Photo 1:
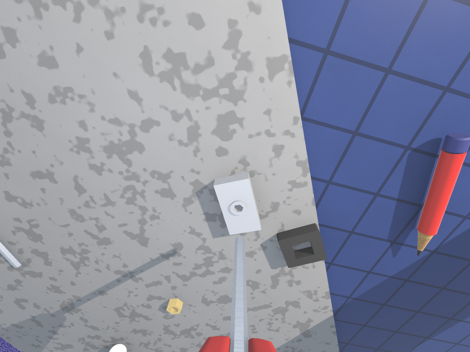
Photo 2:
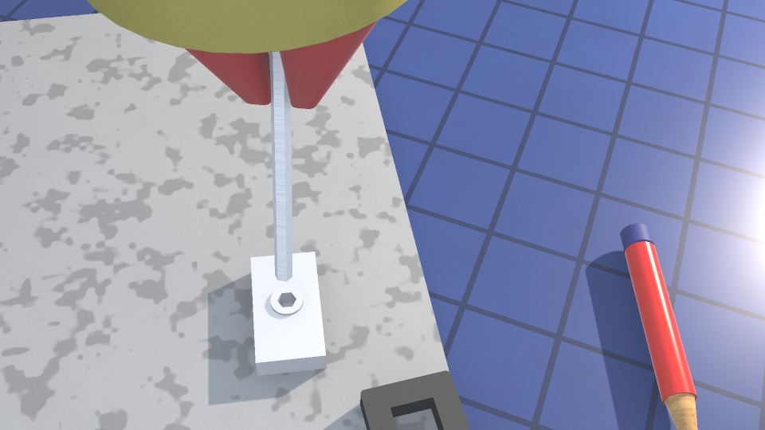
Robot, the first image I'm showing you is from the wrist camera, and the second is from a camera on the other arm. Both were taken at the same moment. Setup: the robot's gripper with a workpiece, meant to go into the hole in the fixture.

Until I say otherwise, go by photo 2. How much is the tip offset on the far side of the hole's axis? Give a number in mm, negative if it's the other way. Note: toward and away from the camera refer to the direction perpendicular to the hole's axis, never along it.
-5.7
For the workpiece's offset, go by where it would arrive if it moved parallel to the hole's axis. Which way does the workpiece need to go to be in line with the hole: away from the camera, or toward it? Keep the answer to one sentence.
It needs to go away from the camera.
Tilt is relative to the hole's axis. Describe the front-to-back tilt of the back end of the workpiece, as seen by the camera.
Leaning away from the camera
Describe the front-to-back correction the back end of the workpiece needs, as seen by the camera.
Leaning toward the camera
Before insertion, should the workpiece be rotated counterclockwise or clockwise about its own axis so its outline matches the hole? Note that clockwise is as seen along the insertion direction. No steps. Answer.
Counterclockwise
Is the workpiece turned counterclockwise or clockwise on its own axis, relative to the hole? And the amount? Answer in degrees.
14° clockwise
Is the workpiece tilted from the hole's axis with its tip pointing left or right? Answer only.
Left
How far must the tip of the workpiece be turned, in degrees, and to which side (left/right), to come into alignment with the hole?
4 degrees, right
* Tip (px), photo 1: (240, 239)
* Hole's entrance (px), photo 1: (238, 208)
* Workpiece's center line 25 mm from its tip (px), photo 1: (239, 266)
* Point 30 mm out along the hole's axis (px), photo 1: (237, 241)
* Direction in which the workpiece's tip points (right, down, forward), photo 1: [0.03, -0.22, 0.98]
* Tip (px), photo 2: (283, 276)
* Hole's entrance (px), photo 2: (286, 299)
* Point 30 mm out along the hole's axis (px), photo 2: (281, 248)
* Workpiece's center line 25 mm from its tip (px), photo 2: (282, 212)
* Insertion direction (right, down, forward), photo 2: [-0.03, 0.61, 0.79]
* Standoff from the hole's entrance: 22.8 mm
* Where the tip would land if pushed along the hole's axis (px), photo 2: (288, 314)
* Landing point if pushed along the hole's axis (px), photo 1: (240, 215)
